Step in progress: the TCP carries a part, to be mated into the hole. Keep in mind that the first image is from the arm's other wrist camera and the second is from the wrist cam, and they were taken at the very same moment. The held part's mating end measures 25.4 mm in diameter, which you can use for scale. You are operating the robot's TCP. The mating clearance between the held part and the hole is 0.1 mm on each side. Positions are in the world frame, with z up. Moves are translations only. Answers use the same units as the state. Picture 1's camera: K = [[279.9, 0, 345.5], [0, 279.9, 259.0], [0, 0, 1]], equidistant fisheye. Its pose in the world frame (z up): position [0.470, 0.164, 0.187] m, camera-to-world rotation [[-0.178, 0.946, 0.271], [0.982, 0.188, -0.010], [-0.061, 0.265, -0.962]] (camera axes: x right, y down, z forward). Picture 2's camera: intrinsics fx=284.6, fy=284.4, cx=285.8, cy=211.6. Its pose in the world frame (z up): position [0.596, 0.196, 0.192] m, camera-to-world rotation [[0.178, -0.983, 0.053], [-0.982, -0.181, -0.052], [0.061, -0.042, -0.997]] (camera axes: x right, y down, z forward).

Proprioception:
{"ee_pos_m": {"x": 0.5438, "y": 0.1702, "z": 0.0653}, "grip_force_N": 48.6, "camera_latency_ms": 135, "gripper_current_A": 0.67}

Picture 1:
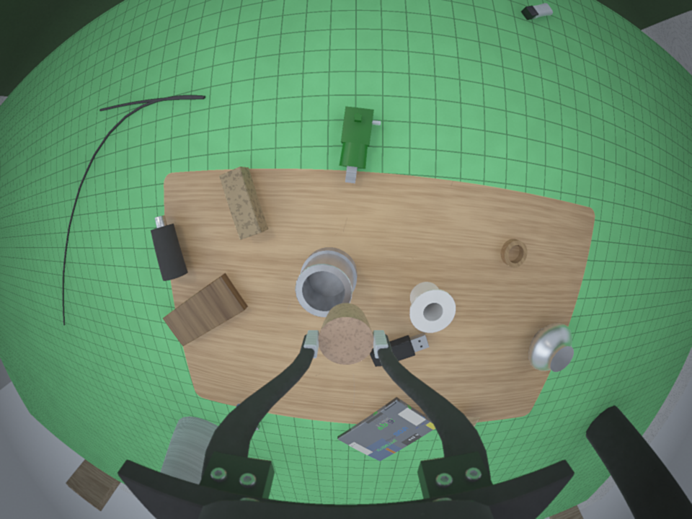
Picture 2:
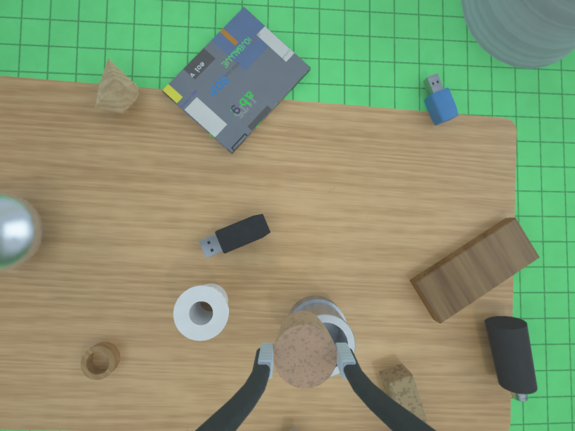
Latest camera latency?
135 ms
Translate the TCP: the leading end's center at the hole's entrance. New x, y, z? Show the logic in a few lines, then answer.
Now at {"x": 0.5438, "y": 0.1702, "z": 0.0653}
Move by {"x": -0.0096, "y": -0.0162, "z": -0.0128}
x: 0.5438 - 0.0096 = 0.5342
y: 0.1702 - 0.0162 = 0.1540
z: 0.0653 - 0.0128 = 0.0525
Answer: {"x": 0.5342, "y": 0.1540, "z": 0.0525}
